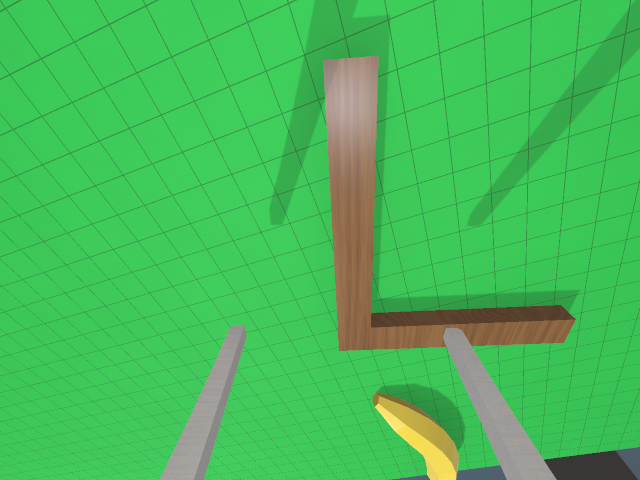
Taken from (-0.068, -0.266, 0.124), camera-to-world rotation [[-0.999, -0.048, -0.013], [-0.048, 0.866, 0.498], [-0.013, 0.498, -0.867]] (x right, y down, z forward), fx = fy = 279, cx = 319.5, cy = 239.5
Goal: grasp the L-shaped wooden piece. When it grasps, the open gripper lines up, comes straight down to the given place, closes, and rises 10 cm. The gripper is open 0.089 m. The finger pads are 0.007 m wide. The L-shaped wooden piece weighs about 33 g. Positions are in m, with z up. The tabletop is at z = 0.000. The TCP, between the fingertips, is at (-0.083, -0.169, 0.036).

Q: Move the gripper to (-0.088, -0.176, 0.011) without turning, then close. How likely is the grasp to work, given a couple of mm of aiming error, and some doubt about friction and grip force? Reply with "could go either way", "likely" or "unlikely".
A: could go either way
